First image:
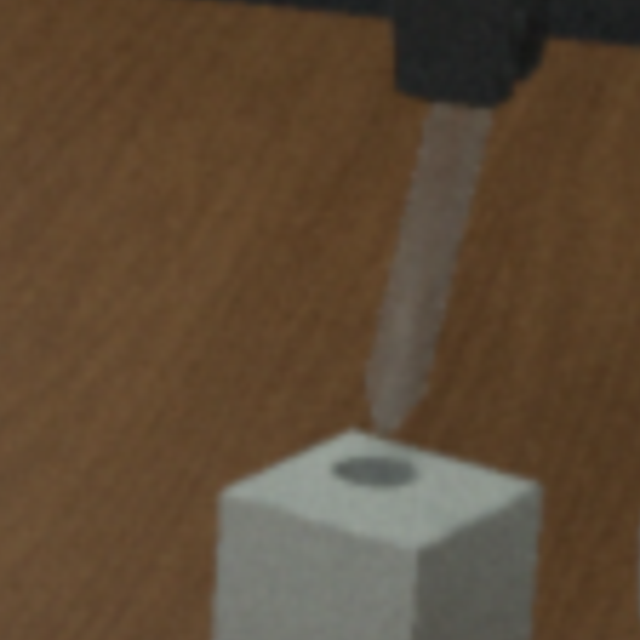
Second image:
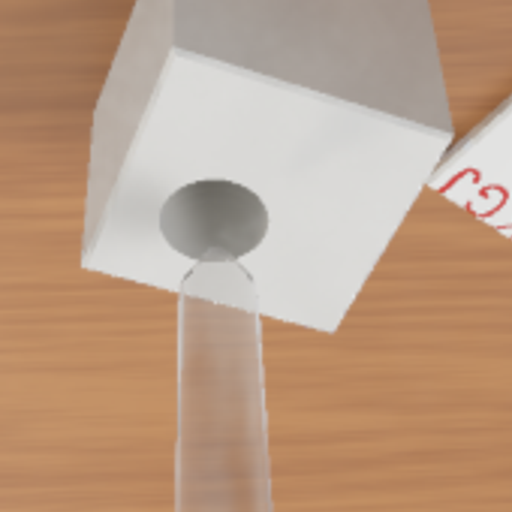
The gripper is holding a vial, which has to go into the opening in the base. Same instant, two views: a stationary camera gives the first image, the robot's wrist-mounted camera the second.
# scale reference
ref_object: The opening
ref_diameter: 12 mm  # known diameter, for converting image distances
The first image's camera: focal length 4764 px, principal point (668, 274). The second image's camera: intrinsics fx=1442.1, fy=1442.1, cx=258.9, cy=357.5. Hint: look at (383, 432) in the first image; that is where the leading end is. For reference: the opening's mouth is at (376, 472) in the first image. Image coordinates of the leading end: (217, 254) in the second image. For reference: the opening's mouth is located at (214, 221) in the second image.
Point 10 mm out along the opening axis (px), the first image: (380, 403)
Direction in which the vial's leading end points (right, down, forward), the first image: [-0.24, 0.91, 0.33]
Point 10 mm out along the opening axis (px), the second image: (214, 285)
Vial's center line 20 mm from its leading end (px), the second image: (220, 368)
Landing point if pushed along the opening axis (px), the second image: (216, 217)
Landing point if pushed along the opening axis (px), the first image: (380, 473)
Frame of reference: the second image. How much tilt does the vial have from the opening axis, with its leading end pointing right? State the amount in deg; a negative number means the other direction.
-1
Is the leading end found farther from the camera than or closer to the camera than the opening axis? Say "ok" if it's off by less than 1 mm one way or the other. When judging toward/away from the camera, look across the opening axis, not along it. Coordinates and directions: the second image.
ok
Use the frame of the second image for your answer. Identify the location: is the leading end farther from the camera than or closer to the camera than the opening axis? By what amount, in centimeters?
0.06 cm closer
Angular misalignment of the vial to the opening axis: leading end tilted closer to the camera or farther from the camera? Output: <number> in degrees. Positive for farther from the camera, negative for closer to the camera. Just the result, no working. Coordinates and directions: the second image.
9
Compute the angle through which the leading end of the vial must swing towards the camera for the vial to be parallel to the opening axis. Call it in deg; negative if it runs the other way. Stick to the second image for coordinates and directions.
9
